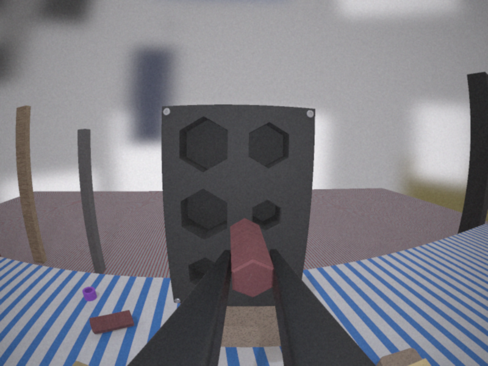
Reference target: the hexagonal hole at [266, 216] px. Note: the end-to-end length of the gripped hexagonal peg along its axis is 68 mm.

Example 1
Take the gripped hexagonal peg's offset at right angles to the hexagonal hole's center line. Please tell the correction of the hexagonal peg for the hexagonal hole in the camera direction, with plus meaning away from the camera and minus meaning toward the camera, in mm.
-6 mm
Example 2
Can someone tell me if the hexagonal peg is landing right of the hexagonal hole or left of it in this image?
It's landing left of it.
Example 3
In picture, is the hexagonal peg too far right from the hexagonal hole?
No
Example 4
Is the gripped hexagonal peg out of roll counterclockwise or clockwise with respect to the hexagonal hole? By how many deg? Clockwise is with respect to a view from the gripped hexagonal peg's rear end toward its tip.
counterclockwise, 2°
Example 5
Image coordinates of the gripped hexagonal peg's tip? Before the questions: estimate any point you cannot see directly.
(244, 232)
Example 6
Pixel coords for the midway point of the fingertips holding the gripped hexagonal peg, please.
(250, 259)
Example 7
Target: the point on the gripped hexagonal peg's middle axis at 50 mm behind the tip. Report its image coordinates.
(250, 264)
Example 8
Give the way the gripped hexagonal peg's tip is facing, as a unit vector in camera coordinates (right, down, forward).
[-0.05, -0.20, 0.98]
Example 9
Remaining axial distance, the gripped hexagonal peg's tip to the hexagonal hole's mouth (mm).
Unclear at this size: probably 9 to 30 mm. A closer look would help.
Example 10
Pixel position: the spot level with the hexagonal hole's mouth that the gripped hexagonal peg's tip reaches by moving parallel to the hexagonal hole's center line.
(244, 226)
